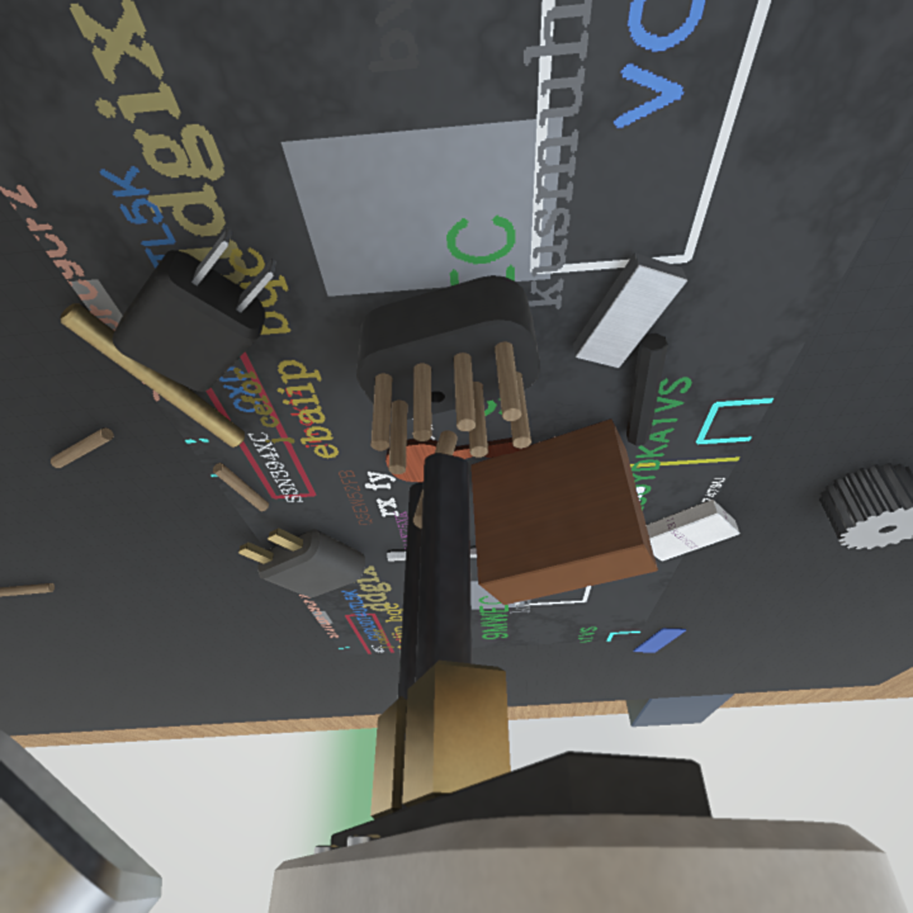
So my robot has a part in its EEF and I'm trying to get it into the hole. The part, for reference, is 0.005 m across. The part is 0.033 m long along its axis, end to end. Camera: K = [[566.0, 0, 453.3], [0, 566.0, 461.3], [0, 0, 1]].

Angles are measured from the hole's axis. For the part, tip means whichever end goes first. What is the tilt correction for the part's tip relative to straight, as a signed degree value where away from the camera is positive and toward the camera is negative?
-11°
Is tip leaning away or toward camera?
away
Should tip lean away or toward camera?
toward
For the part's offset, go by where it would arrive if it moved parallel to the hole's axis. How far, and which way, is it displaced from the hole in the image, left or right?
3.4 mm right
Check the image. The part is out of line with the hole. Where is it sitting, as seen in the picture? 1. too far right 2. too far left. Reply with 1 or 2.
1
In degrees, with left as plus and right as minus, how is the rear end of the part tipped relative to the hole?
+12°
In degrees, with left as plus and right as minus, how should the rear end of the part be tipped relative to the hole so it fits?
-12°
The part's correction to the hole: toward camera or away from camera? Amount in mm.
Away from camera, 3.8 mm.
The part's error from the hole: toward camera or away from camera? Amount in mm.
Toward camera, 3.8 mm.
